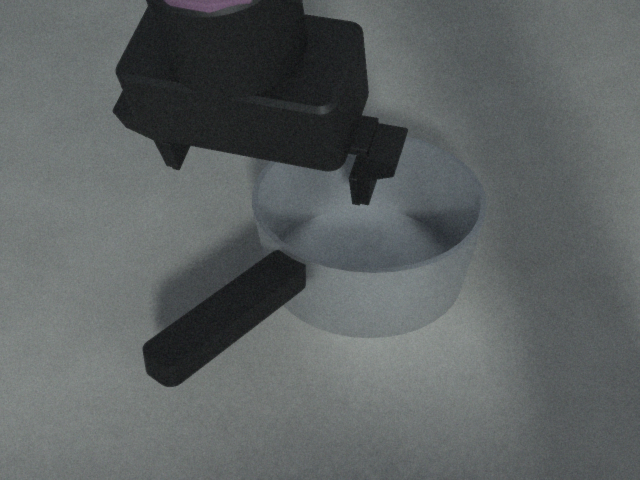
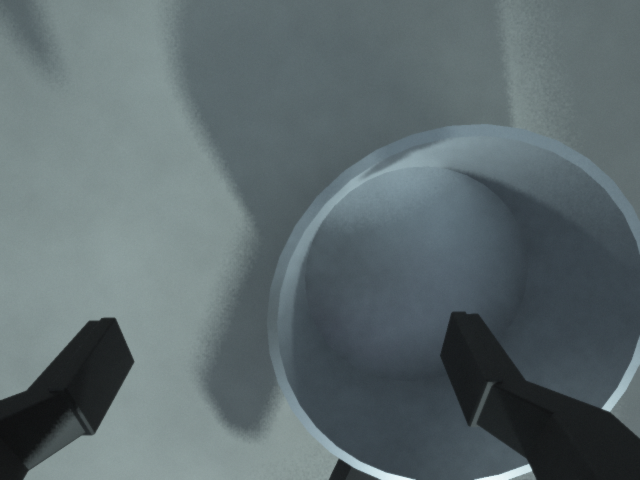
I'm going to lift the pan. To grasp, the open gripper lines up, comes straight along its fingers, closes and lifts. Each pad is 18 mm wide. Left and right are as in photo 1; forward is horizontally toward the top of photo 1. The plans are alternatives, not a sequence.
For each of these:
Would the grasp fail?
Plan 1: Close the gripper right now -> Yes
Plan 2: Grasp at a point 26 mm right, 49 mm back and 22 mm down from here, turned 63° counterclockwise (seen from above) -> Yes
